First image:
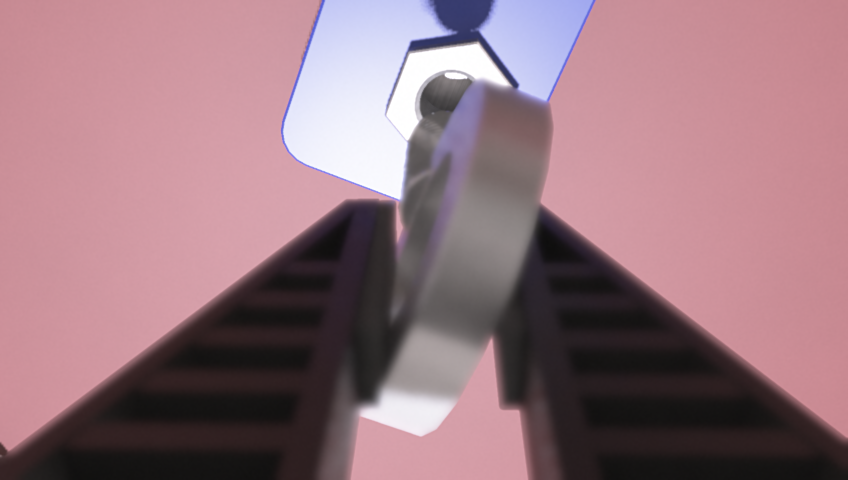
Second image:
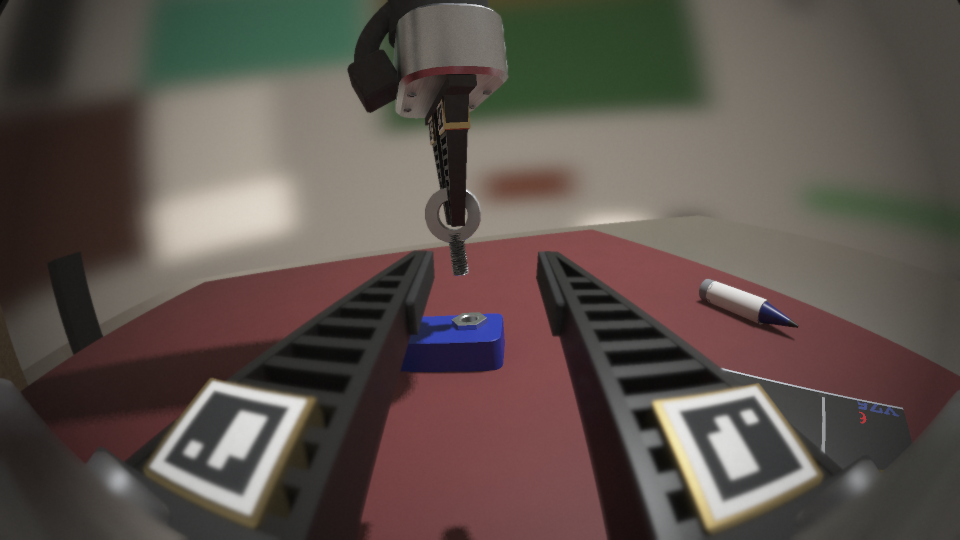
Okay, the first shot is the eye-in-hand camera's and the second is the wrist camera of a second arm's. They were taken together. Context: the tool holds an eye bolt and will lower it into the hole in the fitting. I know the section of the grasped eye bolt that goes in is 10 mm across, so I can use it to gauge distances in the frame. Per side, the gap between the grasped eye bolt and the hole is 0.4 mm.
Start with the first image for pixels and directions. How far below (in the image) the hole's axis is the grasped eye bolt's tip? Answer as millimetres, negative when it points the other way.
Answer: -2

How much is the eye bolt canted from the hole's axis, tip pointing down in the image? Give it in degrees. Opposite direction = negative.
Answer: 1

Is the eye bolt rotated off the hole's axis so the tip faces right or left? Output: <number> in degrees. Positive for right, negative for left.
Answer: 0

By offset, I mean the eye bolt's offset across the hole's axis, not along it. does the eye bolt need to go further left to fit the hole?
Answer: no

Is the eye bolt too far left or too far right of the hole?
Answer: left

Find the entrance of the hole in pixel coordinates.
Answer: [451, 106]

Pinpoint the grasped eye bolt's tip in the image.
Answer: [444, 146]

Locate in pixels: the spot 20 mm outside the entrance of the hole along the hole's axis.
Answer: [452, 140]

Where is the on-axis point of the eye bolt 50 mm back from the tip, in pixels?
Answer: [446, 325]

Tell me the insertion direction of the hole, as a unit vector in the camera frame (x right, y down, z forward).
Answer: [0.02, -0.40, 0.92]

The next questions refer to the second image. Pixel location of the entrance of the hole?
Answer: [469, 318]

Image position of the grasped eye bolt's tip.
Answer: [460, 273]

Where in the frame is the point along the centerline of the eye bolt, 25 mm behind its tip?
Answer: [455, 232]

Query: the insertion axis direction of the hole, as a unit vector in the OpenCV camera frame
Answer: [0.10, 0.96, 0.25]

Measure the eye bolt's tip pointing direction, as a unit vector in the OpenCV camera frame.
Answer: [0.12, 0.96, 0.25]

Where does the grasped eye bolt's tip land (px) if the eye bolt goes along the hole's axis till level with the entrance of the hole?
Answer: [466, 319]

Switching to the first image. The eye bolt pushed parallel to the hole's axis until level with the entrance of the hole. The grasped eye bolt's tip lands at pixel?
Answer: [444, 94]

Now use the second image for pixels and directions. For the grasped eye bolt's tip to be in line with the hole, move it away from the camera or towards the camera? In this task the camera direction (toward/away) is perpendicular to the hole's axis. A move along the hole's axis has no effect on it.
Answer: Away

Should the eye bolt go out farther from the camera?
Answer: Yes

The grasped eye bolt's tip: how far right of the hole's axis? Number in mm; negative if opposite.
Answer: -2

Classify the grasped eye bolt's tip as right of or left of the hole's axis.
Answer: Left
